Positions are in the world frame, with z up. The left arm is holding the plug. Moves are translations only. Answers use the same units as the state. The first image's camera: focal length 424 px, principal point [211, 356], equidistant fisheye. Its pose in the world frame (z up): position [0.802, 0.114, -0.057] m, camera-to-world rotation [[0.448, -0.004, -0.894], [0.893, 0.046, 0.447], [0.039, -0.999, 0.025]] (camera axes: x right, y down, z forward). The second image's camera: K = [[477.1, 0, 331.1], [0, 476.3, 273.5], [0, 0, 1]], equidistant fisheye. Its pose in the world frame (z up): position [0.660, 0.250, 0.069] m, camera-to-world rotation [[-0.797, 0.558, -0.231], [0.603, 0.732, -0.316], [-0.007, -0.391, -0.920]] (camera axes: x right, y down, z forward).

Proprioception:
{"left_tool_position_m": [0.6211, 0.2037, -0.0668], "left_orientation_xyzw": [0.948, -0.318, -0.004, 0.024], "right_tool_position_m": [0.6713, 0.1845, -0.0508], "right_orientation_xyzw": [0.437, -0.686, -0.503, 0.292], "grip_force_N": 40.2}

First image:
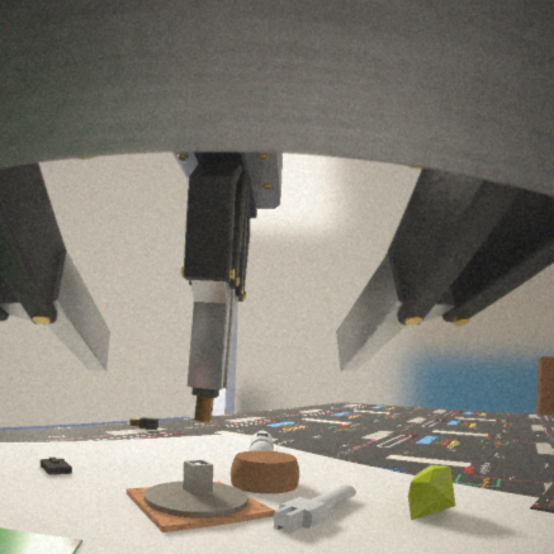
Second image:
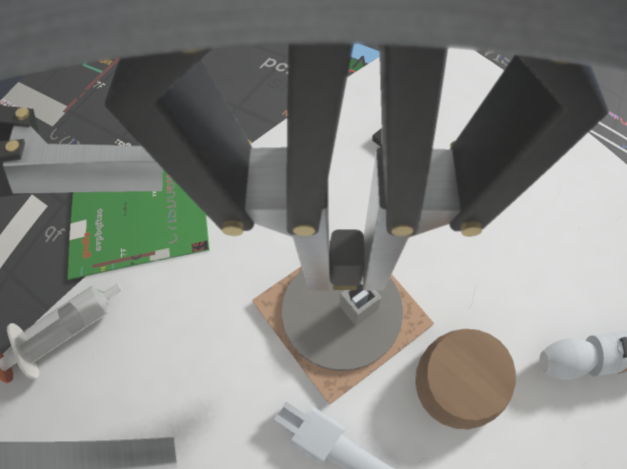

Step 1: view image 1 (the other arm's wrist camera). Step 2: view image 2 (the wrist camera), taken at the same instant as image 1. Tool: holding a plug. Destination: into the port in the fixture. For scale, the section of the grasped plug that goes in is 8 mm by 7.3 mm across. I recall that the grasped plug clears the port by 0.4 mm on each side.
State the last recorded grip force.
40.2 N
